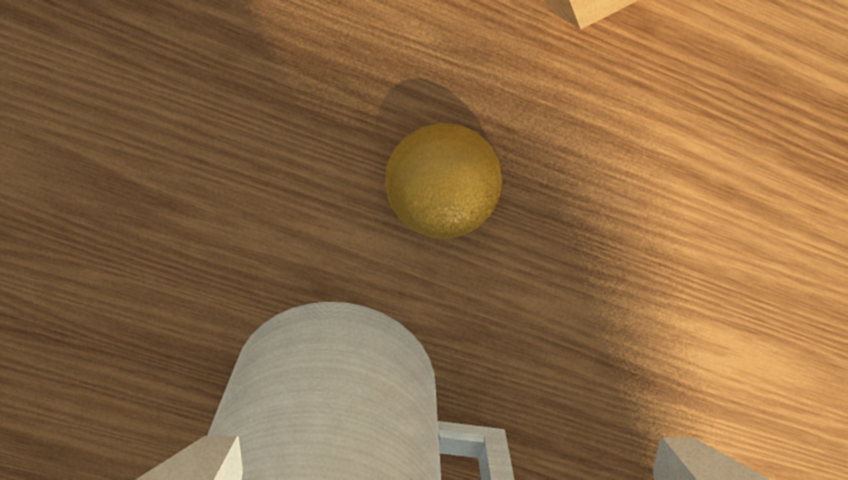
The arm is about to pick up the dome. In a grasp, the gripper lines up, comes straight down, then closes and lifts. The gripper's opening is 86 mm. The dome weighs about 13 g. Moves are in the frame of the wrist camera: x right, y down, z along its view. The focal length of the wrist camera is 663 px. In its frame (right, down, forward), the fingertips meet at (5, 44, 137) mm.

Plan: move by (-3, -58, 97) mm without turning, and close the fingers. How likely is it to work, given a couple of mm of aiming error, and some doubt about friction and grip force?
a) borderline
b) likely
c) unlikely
a

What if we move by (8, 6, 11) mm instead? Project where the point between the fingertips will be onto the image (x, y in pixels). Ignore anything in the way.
(483, 464)

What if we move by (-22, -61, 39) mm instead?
(362, 177)

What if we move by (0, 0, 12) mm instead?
(450, 436)

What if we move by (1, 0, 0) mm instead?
(456, 453)
